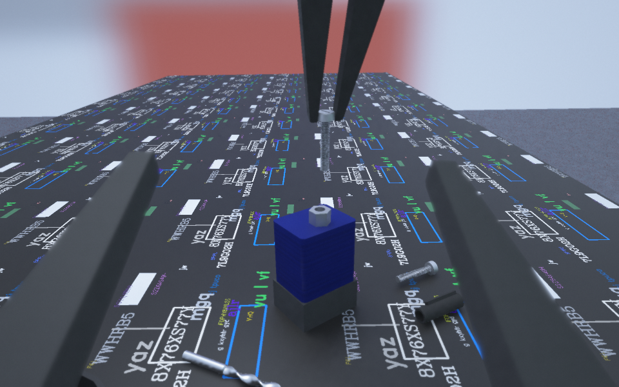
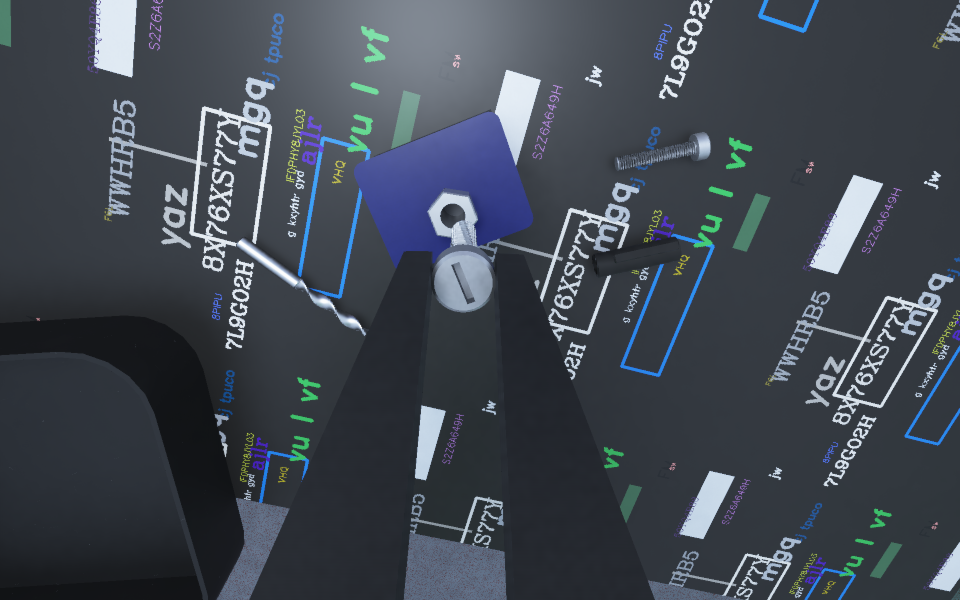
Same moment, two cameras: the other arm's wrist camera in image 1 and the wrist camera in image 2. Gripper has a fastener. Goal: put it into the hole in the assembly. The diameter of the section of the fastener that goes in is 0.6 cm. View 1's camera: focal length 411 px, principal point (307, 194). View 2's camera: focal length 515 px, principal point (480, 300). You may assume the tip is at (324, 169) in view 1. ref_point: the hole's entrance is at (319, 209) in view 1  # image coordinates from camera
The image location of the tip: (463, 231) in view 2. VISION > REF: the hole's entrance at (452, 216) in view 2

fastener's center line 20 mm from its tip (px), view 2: (463, 254)
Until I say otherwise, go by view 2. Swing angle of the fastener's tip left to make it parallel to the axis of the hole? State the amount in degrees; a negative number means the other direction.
0
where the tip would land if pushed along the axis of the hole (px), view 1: (324, 208)
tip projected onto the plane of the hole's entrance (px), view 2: (464, 213)
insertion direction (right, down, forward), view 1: [0.01, 0.93, 0.38]
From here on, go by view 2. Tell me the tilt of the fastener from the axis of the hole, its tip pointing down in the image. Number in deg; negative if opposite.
-2
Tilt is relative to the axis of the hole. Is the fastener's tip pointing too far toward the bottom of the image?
No
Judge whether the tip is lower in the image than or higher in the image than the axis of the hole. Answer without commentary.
higher
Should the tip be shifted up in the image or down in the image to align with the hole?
down
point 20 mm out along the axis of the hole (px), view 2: (450, 228)
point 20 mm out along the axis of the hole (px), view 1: (319, 181)
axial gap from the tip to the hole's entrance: 28 mm
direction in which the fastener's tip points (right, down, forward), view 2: [-0.03, -0.36, 0.93]
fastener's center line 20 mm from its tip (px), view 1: (325, 140)
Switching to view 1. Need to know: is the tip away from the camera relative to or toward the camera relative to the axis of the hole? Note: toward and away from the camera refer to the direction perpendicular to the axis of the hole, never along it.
away
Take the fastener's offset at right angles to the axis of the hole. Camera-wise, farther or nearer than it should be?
Farther
